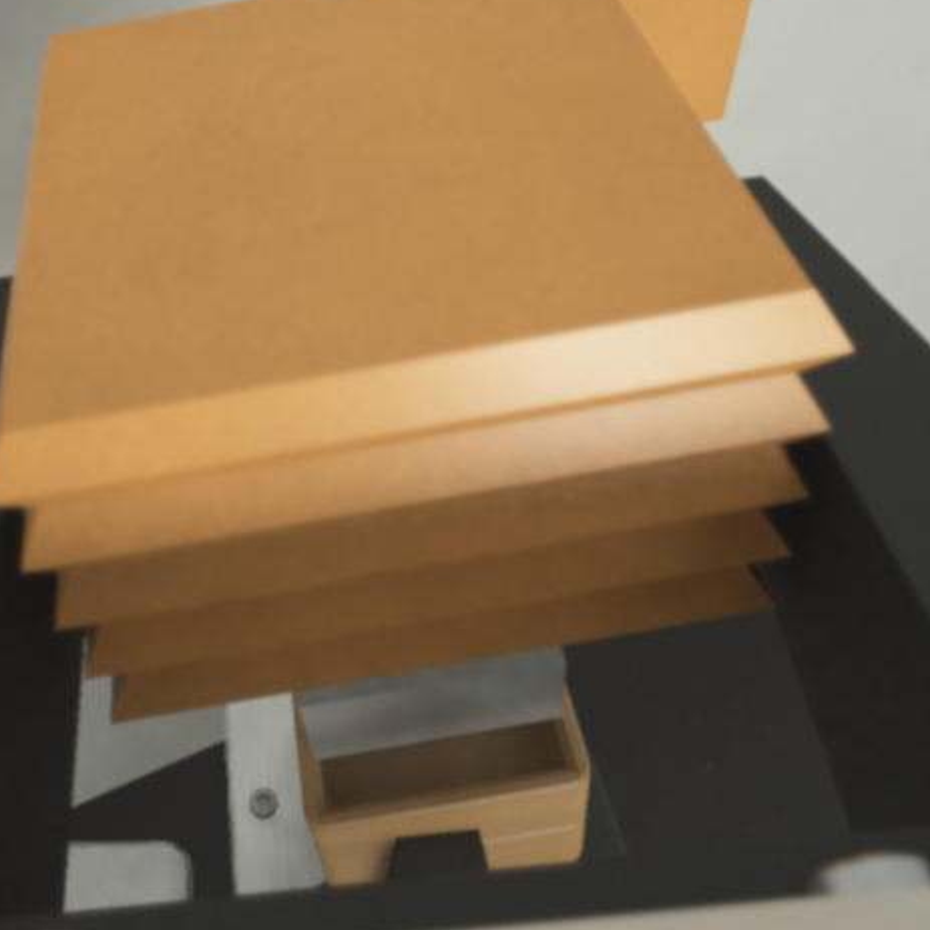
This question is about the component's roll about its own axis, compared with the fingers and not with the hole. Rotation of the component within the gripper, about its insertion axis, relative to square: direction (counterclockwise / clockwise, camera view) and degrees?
counterclockwise, 4°
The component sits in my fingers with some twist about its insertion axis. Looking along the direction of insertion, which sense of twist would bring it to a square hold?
Clockwise
